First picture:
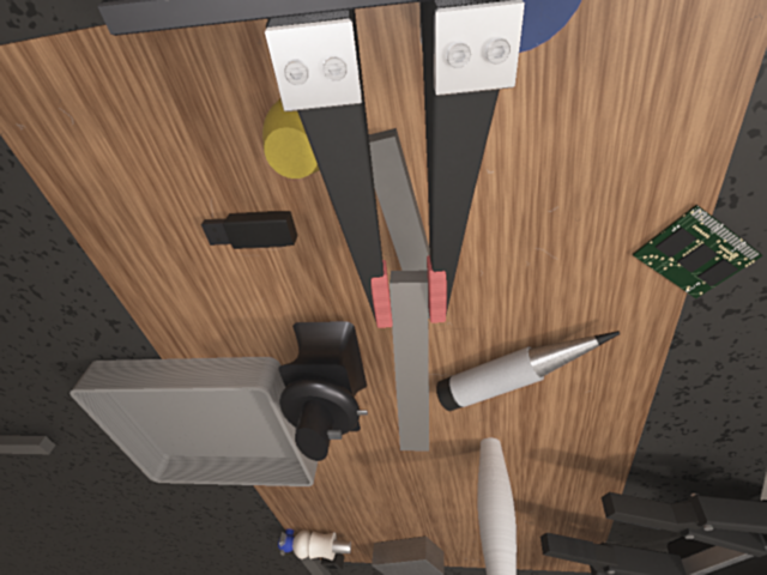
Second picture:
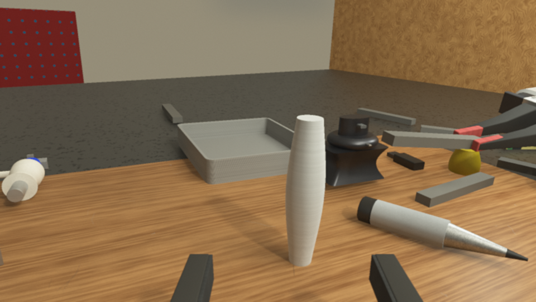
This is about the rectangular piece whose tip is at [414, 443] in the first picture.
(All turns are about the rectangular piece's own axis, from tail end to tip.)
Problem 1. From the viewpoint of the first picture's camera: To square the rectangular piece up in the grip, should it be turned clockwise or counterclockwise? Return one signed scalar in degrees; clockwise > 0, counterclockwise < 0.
-6
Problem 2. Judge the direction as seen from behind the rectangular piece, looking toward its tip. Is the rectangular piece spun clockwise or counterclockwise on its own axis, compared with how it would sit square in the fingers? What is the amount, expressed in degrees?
Clockwise, 6°
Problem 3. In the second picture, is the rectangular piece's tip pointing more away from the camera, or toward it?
Toward
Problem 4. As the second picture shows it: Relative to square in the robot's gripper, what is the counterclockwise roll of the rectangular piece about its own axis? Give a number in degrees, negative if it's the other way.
6
